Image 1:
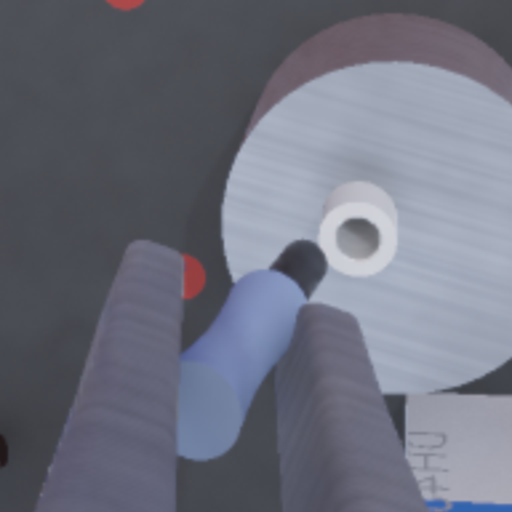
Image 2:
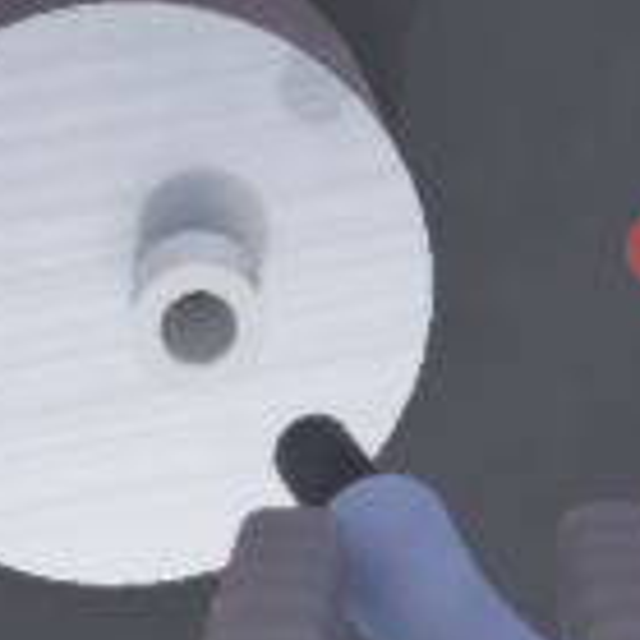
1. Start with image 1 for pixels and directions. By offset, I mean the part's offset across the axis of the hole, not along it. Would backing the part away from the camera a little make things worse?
No
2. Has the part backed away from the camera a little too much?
No
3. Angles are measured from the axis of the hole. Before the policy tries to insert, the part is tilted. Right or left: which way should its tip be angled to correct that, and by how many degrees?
Left, 11 degrees
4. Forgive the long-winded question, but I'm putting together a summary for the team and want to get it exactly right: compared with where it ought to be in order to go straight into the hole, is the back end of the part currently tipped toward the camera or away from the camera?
Toward
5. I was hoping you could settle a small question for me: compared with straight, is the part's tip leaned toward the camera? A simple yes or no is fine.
No
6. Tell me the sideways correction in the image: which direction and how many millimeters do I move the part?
Right, 7 mm
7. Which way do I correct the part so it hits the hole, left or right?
right
